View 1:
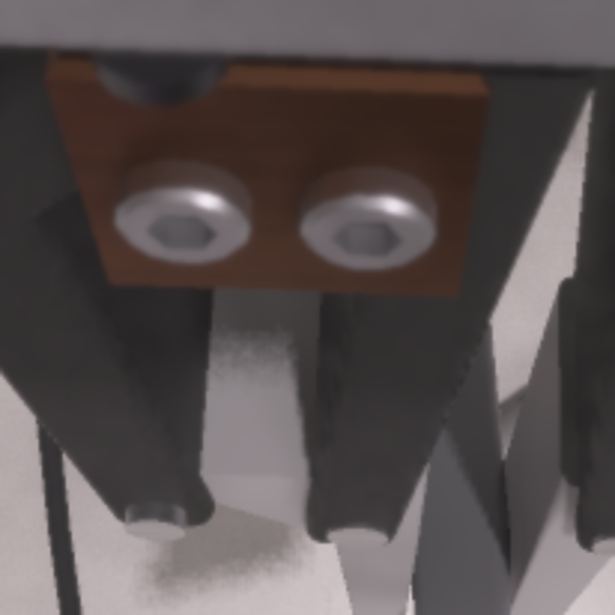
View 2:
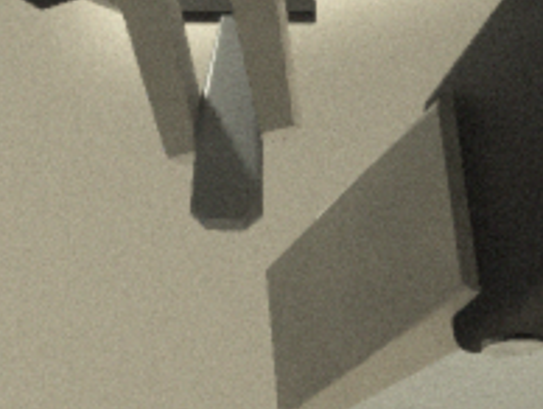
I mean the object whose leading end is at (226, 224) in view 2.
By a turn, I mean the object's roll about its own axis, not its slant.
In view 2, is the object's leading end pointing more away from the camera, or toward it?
Toward
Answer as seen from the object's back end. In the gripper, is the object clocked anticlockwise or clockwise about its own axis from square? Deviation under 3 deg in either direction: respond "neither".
Anticlockwise
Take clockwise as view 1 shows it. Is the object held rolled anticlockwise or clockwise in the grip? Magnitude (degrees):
Anticlockwise, 18 deg
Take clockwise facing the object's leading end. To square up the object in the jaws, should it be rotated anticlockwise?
Yes
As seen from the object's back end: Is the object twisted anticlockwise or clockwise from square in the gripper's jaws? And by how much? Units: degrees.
Anticlockwise, 18 deg
